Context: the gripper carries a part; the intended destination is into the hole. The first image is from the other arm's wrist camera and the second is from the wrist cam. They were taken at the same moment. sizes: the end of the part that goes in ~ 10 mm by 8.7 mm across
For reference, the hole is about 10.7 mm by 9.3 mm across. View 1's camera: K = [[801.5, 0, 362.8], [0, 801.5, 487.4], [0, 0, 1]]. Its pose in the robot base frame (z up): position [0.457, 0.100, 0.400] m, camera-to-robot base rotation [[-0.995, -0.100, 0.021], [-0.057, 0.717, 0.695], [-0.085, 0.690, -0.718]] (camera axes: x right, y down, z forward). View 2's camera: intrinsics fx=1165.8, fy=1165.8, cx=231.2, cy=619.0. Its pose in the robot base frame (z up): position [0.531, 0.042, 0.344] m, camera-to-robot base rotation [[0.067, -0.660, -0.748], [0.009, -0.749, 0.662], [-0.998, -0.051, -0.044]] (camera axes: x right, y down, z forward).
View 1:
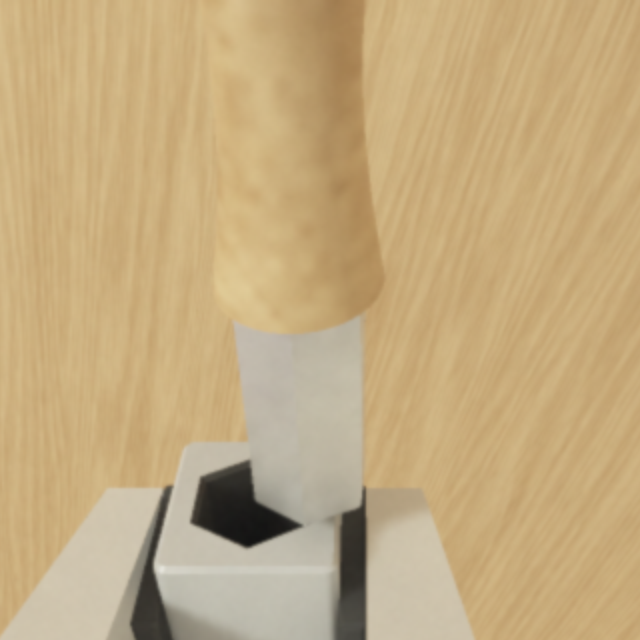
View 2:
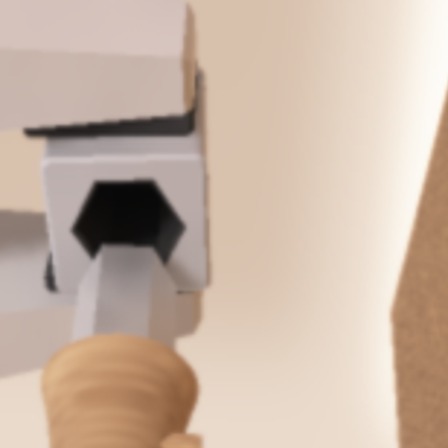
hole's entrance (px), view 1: (254, 499)
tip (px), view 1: (311, 485)
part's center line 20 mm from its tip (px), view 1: (299, 267)
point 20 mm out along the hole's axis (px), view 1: (228, 289)
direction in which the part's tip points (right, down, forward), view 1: [0.00, 0.74, 0.67]
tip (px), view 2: (128, 283)
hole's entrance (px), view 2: (128, 228)
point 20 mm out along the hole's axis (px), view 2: (119, 334)
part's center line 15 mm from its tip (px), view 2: (122, 363)
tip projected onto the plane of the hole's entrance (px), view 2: (129, 274)
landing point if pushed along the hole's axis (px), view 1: (312, 501)

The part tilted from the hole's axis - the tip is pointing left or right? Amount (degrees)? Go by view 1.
0°

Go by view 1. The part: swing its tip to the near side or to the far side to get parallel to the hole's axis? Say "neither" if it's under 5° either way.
neither

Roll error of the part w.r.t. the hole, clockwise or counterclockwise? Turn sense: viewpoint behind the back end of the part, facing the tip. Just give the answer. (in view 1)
clockwise

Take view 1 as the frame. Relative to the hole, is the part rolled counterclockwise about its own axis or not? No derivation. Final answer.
no

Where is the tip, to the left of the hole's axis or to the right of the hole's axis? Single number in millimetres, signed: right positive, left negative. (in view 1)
+5

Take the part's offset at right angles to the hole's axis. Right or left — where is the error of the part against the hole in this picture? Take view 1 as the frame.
Right

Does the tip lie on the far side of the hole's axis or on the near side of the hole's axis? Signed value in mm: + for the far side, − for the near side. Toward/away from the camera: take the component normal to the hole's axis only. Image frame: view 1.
-1

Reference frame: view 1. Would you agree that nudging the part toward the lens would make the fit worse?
Yes
